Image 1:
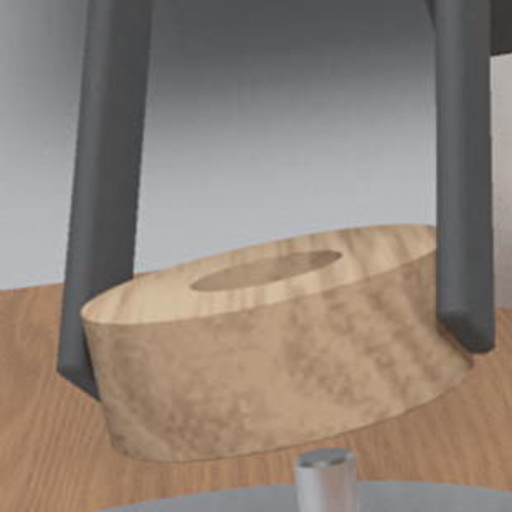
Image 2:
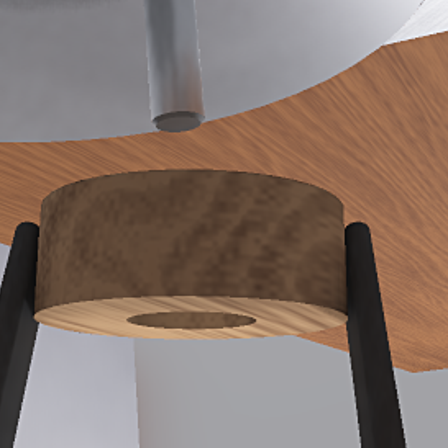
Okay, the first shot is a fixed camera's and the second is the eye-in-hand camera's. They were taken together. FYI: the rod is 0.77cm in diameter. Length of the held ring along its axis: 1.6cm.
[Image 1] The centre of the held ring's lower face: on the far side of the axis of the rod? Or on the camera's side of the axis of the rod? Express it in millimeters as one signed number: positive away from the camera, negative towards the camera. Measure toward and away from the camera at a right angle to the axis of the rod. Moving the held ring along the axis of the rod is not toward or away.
-10.2
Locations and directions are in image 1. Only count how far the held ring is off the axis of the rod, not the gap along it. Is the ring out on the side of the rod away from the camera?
No
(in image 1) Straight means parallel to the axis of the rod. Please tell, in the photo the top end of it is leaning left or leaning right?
left
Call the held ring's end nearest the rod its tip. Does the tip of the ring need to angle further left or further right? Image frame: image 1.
Further left
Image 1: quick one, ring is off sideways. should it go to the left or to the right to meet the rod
to the right
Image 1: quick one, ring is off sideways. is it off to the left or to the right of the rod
to the left
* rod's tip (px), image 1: (323, 454)
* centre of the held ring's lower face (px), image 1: (294, 400)
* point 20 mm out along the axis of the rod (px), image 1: (305, 301)
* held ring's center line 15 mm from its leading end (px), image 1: (269, 282)
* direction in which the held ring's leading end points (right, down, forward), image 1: [0.19, 0.97, 0.12]
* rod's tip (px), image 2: (178, 124)
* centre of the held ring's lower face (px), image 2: (193, 209)
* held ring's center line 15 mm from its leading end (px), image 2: (191, 310)
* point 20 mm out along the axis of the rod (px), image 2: (188, 261)
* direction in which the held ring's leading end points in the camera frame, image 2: [0.00, -0.94, 0.35]
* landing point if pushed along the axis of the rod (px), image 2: (188, 147)
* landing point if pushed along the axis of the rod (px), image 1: (303, 479)
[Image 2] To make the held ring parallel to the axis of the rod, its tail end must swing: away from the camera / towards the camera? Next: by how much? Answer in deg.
towards, 1°
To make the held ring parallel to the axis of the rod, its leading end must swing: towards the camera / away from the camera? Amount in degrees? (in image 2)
away, 1°
